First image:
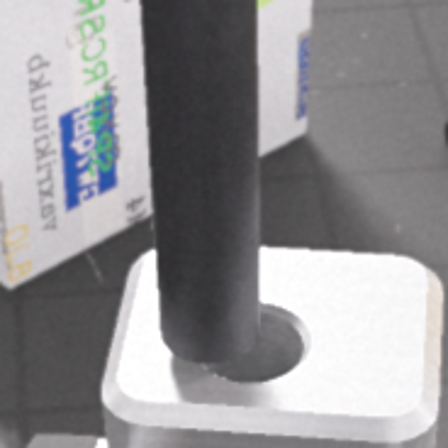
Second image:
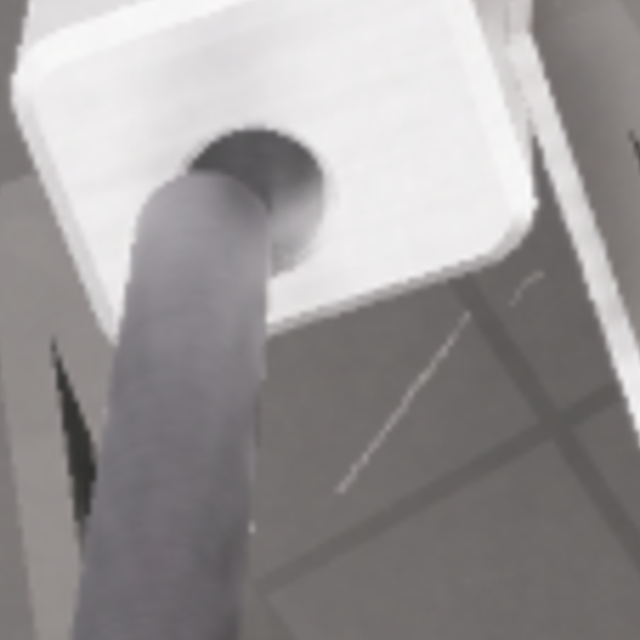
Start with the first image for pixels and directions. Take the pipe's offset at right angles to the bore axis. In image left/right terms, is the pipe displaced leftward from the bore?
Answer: Yes
